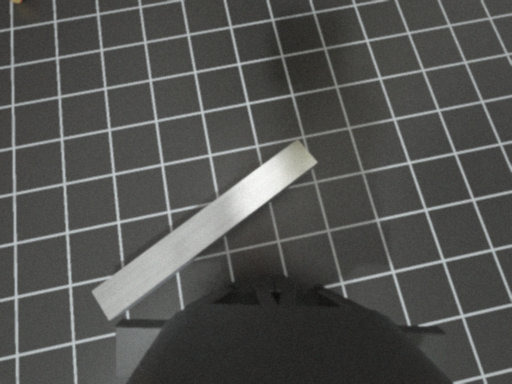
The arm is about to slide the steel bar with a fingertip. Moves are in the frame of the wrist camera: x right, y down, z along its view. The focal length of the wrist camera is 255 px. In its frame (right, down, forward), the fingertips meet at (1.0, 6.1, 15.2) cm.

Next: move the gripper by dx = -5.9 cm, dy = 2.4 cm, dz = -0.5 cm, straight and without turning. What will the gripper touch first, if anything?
Nothing
